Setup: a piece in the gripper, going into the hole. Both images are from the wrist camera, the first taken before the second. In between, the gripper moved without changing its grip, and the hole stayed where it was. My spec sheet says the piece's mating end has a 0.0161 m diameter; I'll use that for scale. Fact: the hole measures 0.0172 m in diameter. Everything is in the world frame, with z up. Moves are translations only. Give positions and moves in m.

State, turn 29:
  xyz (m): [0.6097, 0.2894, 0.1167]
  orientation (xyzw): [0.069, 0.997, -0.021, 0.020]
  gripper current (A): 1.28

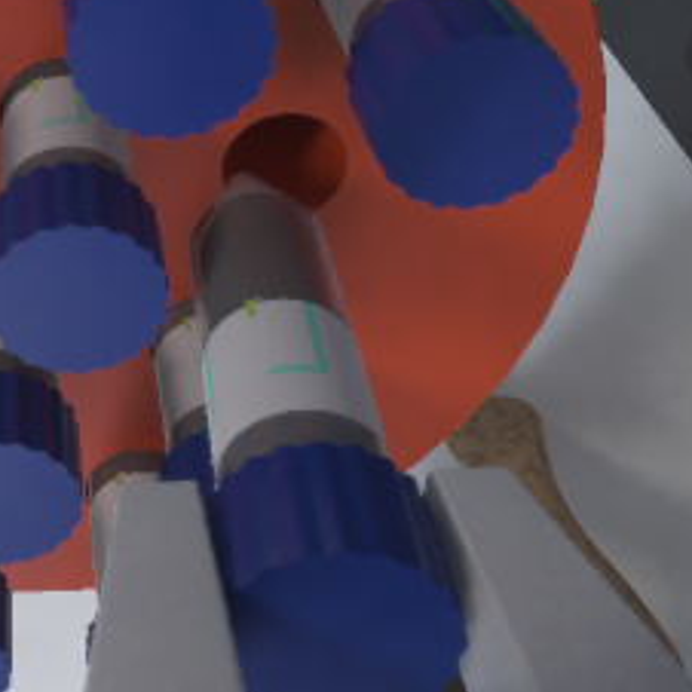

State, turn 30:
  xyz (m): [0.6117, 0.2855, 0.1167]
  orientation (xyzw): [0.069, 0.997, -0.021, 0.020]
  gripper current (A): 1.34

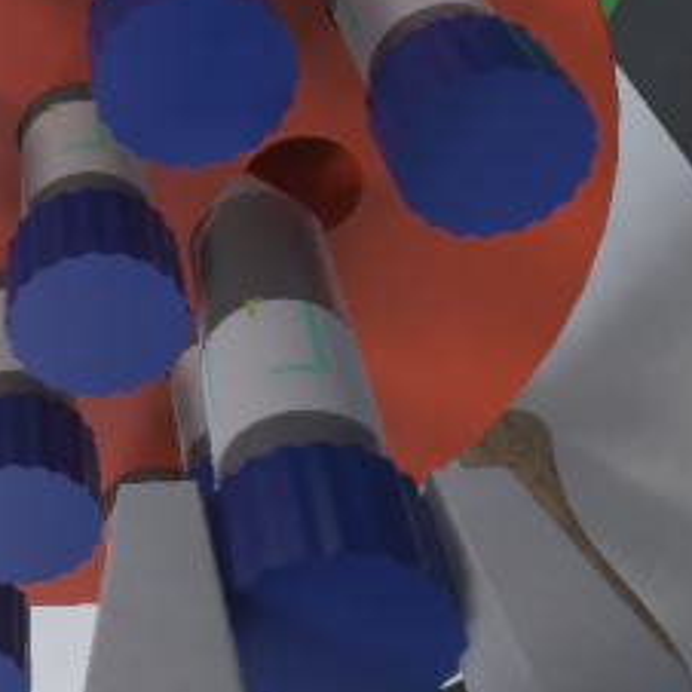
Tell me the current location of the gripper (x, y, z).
[0.6117, 0.2855, 0.1167]
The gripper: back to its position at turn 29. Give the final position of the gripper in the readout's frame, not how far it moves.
[0.6097, 0.2894, 0.1167]
